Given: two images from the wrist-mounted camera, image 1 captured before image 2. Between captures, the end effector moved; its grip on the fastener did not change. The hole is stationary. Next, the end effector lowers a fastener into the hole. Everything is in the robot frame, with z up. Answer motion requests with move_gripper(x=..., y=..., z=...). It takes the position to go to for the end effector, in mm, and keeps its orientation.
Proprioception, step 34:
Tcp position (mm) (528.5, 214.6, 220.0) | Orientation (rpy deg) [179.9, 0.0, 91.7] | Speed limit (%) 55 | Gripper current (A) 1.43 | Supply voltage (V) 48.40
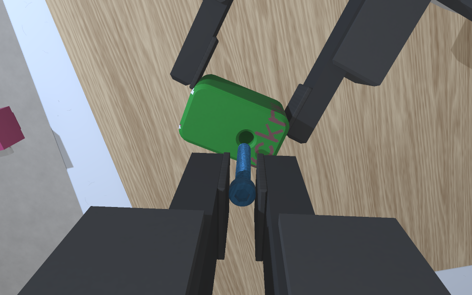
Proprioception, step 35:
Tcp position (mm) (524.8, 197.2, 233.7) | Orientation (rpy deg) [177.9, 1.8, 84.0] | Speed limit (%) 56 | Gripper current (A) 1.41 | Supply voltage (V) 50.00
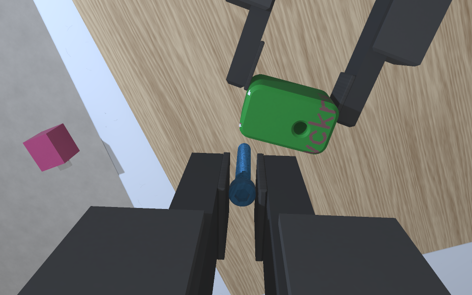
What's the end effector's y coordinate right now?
197.2 mm
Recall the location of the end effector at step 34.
(528.5, 214.6, 220.0)
